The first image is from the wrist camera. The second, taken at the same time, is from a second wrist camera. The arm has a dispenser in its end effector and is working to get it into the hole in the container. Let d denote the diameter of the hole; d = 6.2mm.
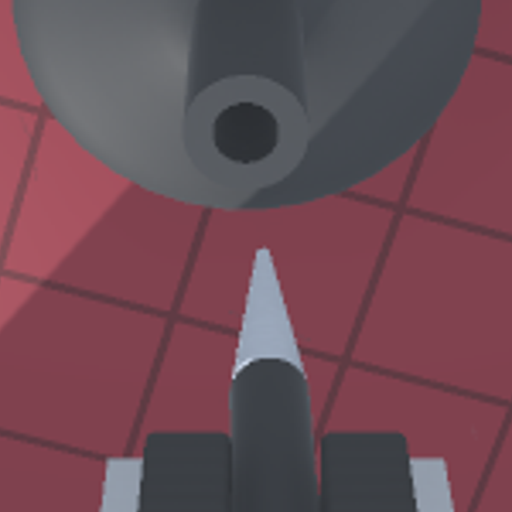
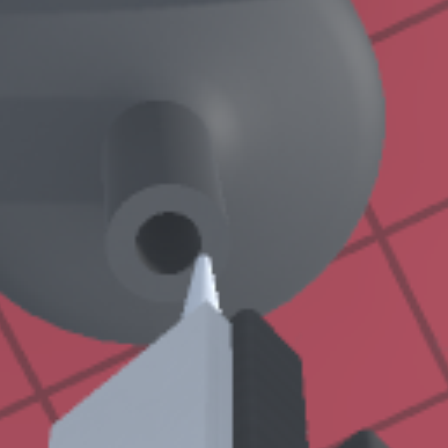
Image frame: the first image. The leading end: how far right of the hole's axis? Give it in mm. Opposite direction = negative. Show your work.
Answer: Leading end at (263, 254), hole at (245, 133)
Gap along the axis ≈ 14.5 mm
Pushed straight in, it lands at (262, 177)
Its miss has a component of 16.4 px right
Scale that way ≈ 10.82 px/mm
Offset = 16.4 / 10.82 = 1.5 mm
Answer: +1.5

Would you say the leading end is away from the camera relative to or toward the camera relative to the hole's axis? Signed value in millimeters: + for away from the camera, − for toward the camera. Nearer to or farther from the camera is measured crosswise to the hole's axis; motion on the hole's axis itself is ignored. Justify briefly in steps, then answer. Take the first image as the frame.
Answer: The first image: leading end at (263, 254), hole at (245, 133)
The second image: leading end at (203, 261), hole at (168, 243)
Let g be the gap along the axis, d the offset away from the first image's camera, and s the offset to the right in the first image
s ≈ 1.5 mm
In the first image it looks 10.4 mm out along the axis: 0.43 g + 0.9 d - 0.01 s = 10.4
In the second image it looks 1.9 mm out along the axis: 0.38 g - 0.54 d - 0.75 s = 1.9
Solving: g = 14.5 mm, d = 4.6 mm
Answer: +4.6

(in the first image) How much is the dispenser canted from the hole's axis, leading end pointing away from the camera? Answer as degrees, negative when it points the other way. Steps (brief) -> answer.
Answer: Leading end at (263, 254)
30 mm back along its center line: (270, 428)
If it were straight, that would be at (265, 460)
The difference has a component of 31.0 px toward the camera
At about 11.95 px/mm, that's 31.0 / 11.95 = 2.6 mm
Its tail end leans asin(2.6 / 30) = 5° that way, so its leading end points away from the camera
Answer: +5
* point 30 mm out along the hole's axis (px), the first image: (244, 300)
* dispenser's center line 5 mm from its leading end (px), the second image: (202, 287)
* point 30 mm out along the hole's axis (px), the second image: (185, 389)
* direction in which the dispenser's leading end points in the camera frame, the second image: [0.00, -0.23, 0.97]
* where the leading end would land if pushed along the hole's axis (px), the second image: (193, 200)
